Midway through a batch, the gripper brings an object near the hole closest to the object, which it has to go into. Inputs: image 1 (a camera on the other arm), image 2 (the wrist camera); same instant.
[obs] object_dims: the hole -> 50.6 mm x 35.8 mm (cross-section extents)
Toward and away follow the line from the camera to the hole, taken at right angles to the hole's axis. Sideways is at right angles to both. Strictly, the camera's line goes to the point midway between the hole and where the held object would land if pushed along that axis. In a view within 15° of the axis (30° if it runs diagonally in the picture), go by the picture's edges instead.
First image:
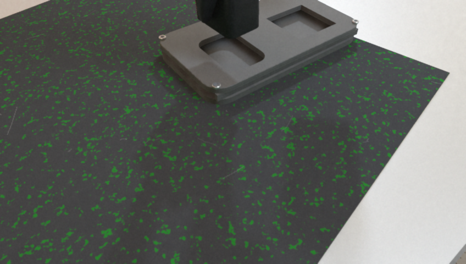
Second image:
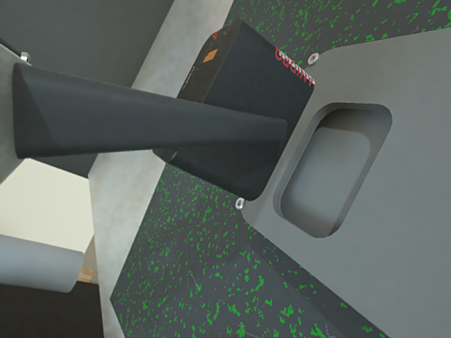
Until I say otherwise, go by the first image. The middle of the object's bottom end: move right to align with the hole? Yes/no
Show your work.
Leading end at [227, 21], hole at [231, 50]
Gap along the axis ≈ 26.4 mm
Pushed straight in, it lands at [228, 53]
Its miss has a component of 3.1 px left
Scale that way ≈ 1.3 px/mm
Offset = 3.1 / 1.3 = 2.4 mm
Answer: yes

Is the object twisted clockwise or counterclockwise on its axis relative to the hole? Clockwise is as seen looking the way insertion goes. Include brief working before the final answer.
Across its leading end, its midline runs from [211, 28] to [242, 14]
Matched to the hole, that would run from [211, 28] to [242, 15]
So it's rolled about 2° counterclockwise
Answer: counterclockwise

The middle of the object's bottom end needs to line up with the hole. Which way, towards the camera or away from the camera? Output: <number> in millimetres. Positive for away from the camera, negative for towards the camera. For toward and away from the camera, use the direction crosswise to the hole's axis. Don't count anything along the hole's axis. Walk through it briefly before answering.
The first image: leading end at [227, 21], hole at [231, 50]
The second image: leading end at [263, 136], hole at [324, 164]
Let g be the gap along the axis, d the offset away from the first image's camera, and s the offset to the right in the first image
s ≈ -2.4 mm
In the first image it looks 19.7 mm out along the axis: 0.84 g + 0.54 d = 19.7
In the second image it looks 3.2 mm across the axis (down is positive): -0.92 d + 0.4 s = 3.2
Solving: g = 26.4 mm, d = -4.5 mm
Answer: 4.5

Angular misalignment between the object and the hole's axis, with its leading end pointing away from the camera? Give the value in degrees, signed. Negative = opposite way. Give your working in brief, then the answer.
Leading end at [227, 21]
10 mm back along its center line: [226, 8]
If it were straight, that would be at [227, 8]
The difference has a component of 0.1 px towards the camera
At about 0.69 px/mm, that's 0.1 / 0.69 = 0.1 mm
Its back end leans asin(0.1 / 10) = 1° that way, so its leading end points away from the camera
Answer: 1
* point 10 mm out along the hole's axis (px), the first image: [230, 38]
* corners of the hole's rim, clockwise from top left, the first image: [194, 43], [230, 29], [269, 57], [231, 74]
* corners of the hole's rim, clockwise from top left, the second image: [319, 101], [402, 104], [329, 248], [266, 207]
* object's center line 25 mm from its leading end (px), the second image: [202, 97]
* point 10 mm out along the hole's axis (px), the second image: [306, 153]
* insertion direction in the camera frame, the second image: [0.78, 0.39, 0.50]
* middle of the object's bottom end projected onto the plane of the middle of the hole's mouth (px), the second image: [312, 166]
